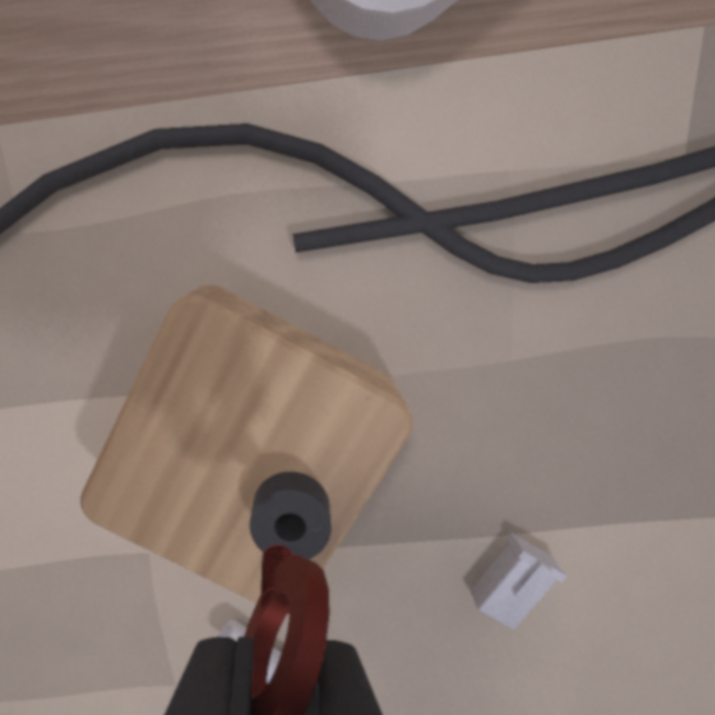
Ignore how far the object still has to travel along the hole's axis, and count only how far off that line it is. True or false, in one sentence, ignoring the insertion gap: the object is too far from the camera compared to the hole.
False, it is not too far from the camera.
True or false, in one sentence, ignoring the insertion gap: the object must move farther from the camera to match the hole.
True, it must move farther from the camera.
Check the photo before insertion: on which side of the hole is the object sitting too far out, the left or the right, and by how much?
The left, 2.0 mm
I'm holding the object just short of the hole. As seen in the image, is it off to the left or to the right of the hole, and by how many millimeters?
To the left, 2.0 mm
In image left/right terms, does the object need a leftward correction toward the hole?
No
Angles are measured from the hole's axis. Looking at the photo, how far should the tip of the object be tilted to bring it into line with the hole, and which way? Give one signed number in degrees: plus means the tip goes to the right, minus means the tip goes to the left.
3°
